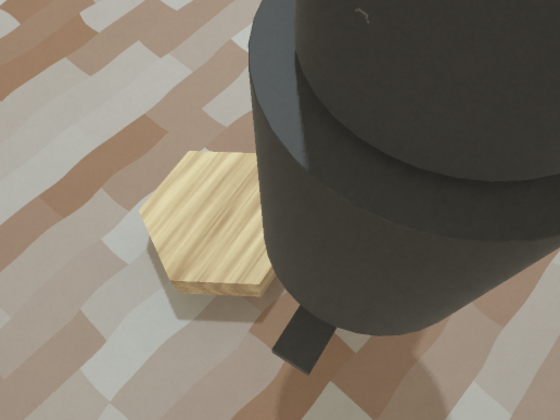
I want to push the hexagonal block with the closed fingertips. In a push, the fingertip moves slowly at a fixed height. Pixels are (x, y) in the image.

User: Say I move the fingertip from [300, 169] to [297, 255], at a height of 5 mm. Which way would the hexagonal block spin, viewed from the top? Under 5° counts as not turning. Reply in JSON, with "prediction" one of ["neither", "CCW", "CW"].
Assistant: {"prediction": "CW"}
